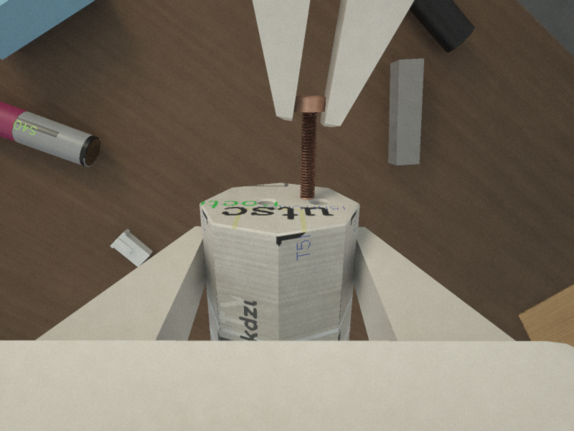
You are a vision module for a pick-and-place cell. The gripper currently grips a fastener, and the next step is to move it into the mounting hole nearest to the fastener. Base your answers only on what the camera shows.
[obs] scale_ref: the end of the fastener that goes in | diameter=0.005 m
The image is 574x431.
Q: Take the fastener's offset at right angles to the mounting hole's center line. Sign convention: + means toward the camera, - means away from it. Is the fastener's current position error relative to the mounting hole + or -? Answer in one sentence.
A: The error is -.
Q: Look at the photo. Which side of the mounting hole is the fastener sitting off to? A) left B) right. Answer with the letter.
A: A
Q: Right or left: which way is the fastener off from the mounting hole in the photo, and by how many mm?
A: Left, 3.9 mm
